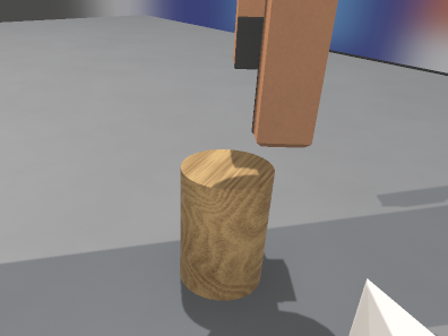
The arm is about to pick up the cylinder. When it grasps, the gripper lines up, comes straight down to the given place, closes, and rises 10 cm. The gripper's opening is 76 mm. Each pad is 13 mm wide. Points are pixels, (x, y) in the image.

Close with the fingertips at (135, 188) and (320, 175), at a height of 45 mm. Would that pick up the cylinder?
Yes
